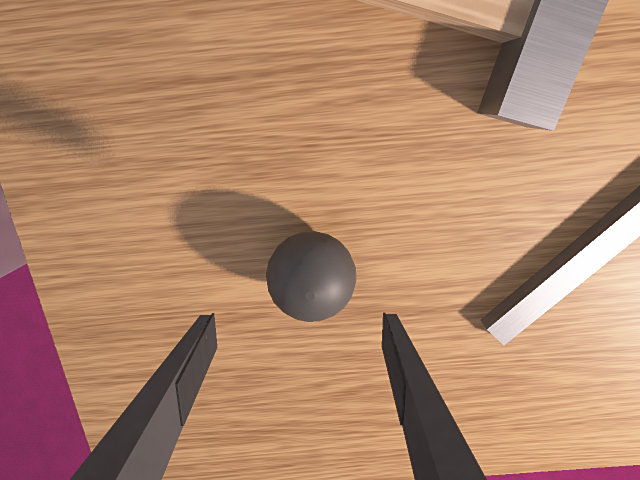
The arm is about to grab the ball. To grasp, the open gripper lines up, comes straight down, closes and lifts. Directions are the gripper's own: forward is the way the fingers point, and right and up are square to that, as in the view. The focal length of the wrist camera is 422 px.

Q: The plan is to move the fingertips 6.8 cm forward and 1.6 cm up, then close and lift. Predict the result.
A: It slips out as the fingers close.

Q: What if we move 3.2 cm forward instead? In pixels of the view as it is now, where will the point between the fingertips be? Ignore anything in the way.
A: [302, 294]

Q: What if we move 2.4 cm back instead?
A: [295, 366]

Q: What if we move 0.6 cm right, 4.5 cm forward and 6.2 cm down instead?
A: [317, 388]

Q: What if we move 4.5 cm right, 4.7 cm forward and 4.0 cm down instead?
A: [389, 350]

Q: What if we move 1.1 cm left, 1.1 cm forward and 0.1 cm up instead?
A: [274, 314]

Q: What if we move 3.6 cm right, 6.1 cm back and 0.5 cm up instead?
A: [424, 435]

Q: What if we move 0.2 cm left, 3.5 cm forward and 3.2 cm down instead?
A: [300, 350]

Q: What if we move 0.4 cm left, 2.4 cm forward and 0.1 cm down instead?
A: [292, 305]
